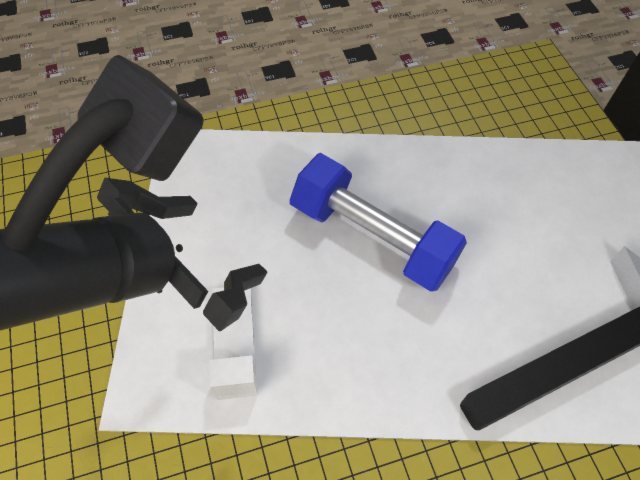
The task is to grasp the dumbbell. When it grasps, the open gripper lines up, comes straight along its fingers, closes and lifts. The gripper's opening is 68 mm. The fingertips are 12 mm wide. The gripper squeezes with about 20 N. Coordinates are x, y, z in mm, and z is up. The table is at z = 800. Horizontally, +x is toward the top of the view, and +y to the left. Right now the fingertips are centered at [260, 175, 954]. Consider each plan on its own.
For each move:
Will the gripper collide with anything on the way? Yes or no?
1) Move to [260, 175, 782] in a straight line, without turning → Yes
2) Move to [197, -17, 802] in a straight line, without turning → Yes
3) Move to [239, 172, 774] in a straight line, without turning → Yes
